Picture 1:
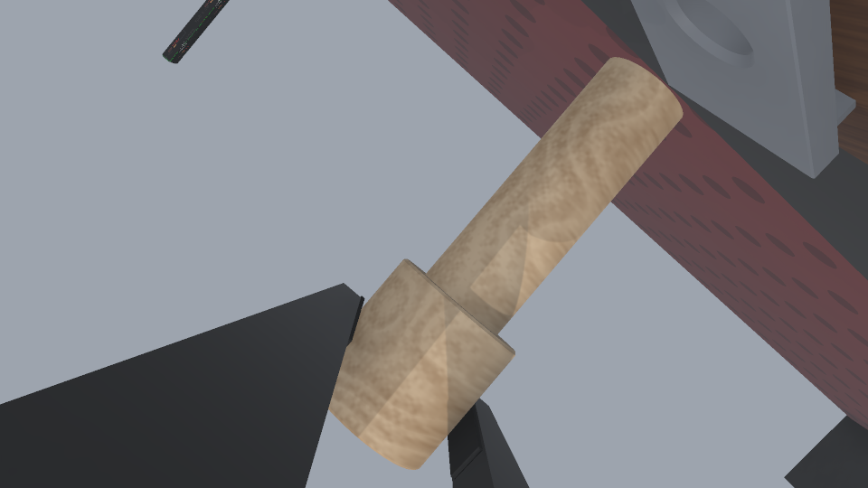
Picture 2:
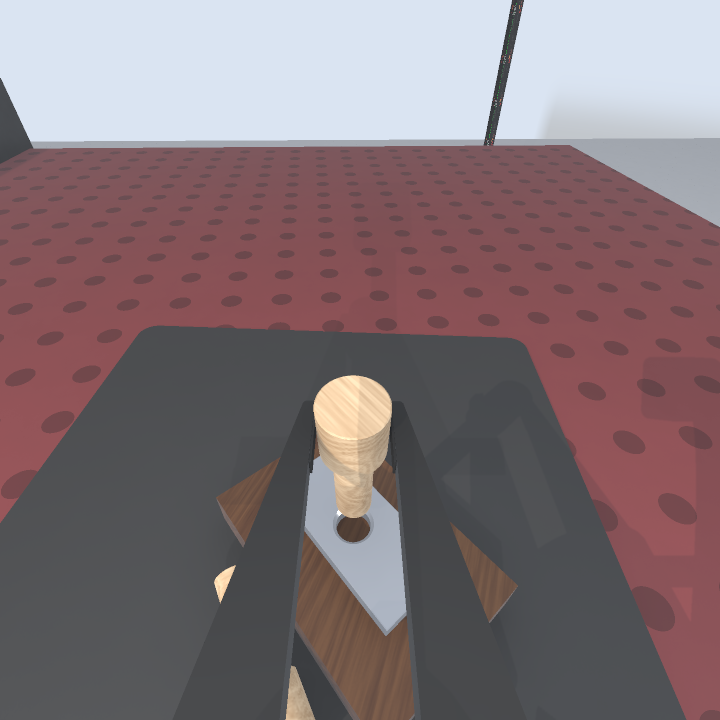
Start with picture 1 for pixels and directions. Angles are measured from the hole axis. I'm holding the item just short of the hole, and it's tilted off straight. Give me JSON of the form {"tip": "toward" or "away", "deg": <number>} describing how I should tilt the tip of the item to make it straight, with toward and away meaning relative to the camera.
{"tip": "toward", "deg": 7}

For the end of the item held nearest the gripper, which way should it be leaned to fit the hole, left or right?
left

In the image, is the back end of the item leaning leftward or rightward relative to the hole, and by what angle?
Rightward, 2°

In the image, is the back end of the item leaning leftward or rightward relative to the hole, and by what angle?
Rightward, 2°

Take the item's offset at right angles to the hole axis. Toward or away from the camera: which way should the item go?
Toward the camera

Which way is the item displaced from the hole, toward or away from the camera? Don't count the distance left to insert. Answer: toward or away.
away

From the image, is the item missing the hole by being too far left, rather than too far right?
Yes

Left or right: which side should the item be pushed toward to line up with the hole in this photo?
right

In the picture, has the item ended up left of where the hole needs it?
Yes
